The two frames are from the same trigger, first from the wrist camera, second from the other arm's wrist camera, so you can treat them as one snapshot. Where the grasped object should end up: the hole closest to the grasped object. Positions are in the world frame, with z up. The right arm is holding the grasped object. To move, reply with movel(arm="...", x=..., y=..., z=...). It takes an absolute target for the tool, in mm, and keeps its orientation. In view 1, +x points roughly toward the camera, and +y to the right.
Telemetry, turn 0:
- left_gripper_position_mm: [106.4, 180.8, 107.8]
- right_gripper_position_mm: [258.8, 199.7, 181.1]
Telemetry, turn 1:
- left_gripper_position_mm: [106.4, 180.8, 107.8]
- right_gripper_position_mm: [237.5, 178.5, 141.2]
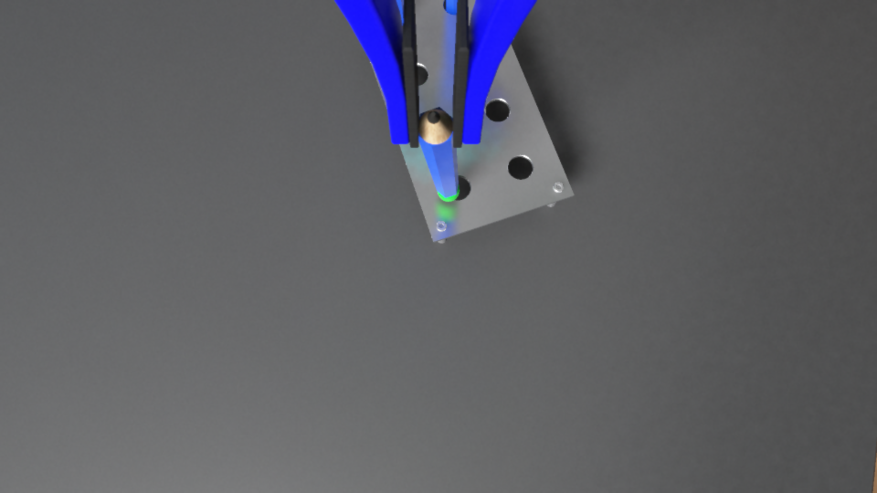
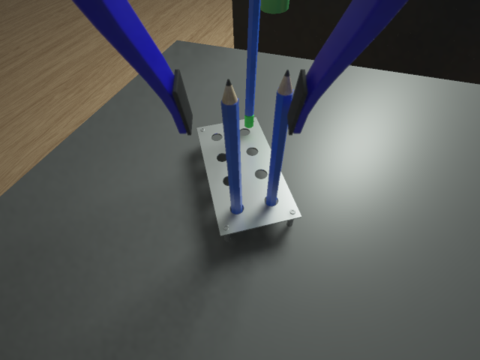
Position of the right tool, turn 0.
[258.8, 199.7, 181.1]
